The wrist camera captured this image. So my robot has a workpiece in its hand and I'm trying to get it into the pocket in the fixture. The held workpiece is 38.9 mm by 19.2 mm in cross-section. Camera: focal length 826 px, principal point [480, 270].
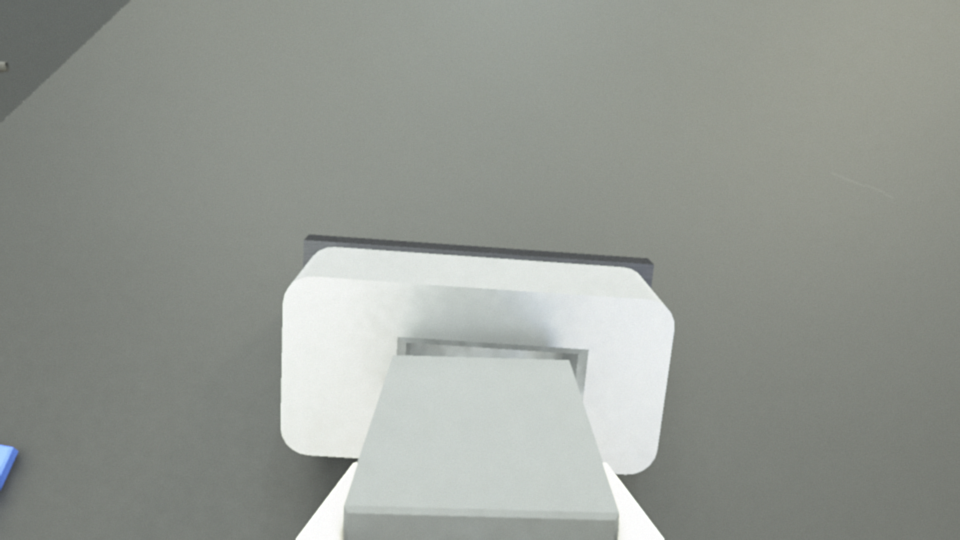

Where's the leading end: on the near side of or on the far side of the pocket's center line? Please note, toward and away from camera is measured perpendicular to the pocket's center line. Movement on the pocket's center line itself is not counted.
near side
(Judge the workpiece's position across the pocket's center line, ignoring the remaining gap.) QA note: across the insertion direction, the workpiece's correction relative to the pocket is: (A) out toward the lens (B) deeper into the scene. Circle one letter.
B
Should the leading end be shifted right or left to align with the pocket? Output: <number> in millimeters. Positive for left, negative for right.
-2.3
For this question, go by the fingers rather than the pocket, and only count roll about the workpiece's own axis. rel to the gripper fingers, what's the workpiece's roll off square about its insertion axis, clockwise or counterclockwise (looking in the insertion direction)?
clockwise
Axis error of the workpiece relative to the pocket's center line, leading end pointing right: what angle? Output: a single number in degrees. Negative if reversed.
1.0
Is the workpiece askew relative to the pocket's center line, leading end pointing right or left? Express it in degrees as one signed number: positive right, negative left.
1.0
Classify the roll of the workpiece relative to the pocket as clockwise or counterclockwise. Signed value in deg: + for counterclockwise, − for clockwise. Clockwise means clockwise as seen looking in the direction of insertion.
2.7
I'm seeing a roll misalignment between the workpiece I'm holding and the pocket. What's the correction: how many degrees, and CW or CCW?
2.7° CW
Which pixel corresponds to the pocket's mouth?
[489, 392]
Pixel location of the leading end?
[479, 397]
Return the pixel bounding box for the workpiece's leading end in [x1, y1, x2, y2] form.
[396, 357, 565, 436]
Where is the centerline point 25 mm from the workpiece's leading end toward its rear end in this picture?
[479, 443]
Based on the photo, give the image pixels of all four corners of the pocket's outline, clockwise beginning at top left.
[405, 345], [579, 357], [570, 438], [400, 428]
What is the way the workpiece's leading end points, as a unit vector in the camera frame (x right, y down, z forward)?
[0.00, -0.21, 0.98]
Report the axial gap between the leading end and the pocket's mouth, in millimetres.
8.1 mm
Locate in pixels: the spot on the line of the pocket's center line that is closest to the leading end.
[490, 406]
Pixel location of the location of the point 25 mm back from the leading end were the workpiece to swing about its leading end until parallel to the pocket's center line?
[482, 448]
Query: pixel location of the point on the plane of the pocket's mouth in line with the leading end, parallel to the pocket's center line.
[479, 384]
